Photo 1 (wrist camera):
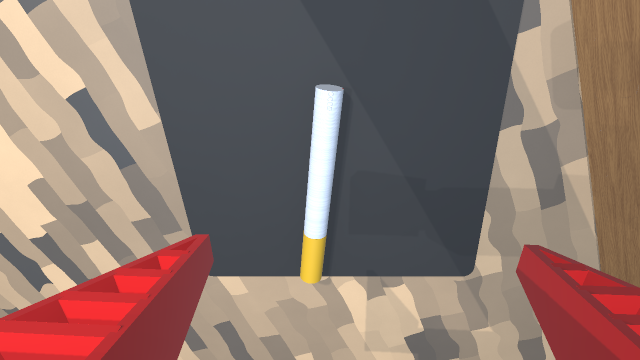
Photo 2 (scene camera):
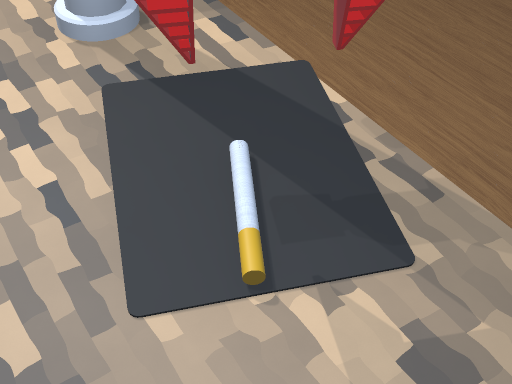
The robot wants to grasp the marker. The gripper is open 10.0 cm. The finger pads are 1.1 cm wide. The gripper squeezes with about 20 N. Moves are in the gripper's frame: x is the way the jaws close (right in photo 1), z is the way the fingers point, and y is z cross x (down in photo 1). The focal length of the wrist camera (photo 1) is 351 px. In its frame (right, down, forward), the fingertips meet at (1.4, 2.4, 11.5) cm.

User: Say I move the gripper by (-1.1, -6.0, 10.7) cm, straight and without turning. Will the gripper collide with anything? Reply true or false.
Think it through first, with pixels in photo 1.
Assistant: Path of the gripper's tip: (361, 253) to (337, 29)
Height above the table: 11.7 cm to 0.9 cm
Nothing is in the way.
Answer: false
